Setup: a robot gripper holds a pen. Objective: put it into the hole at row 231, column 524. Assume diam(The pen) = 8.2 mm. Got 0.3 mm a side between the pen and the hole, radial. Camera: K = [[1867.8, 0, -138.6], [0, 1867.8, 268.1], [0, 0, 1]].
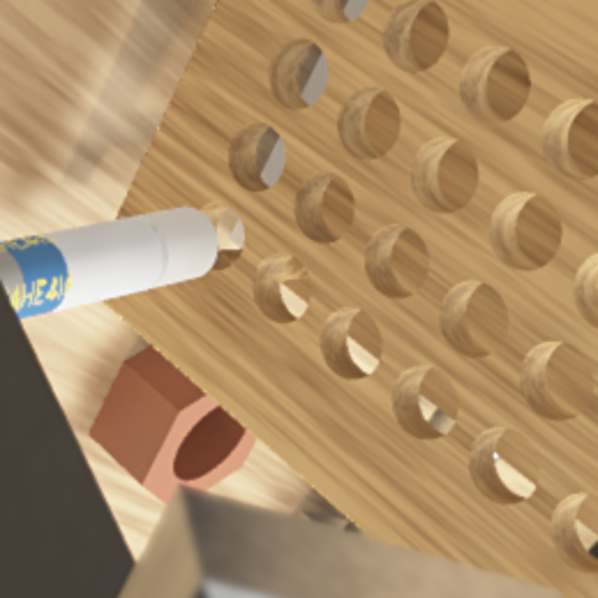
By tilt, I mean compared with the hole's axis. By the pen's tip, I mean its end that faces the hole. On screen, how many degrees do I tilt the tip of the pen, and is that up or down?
5°, down
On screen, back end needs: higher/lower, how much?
Higher, 5°
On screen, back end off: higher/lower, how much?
Lower, 5°
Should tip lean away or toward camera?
toward
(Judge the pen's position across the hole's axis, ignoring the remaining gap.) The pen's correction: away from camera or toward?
Toward the camera.
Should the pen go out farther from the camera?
No
